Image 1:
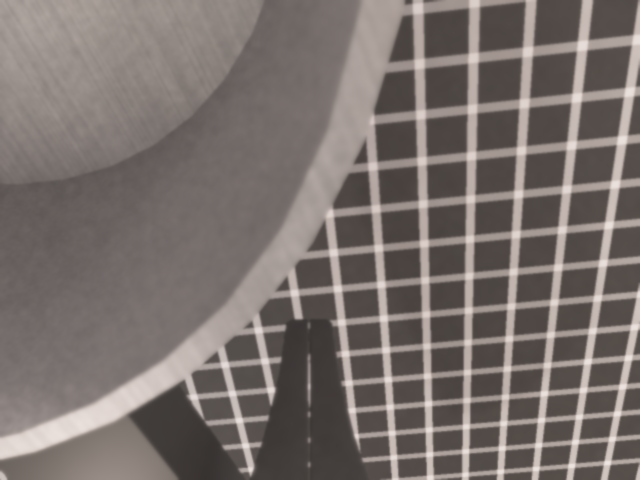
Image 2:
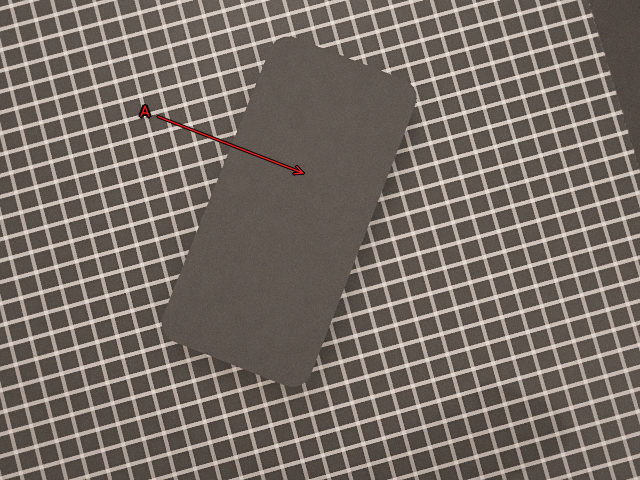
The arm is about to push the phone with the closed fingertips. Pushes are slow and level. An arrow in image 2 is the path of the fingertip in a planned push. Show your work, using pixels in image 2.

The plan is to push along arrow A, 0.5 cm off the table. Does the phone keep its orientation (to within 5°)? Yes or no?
Center of mass: (291, 210)
Path: (158, 116) to (302, 172)
Looking along the push, its line passes 1.9 cm left of the center of mass.
Pushing on the left turns it clockwise.
Answer: No
